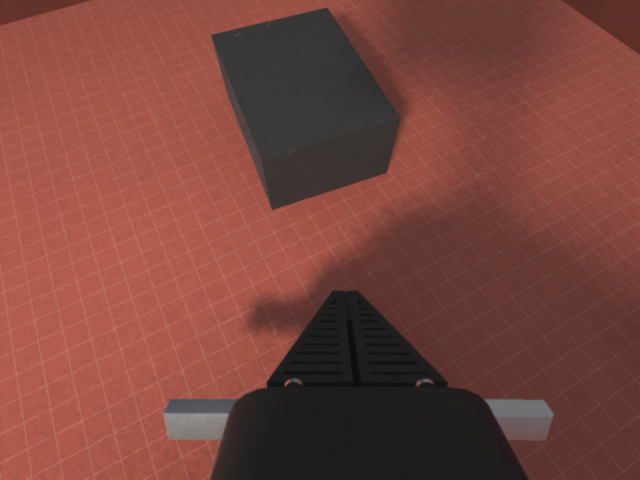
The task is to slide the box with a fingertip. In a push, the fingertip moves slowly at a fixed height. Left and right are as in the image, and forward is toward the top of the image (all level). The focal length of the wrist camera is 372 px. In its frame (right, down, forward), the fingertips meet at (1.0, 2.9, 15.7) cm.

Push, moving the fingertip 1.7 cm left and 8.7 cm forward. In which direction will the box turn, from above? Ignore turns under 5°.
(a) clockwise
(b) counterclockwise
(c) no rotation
c
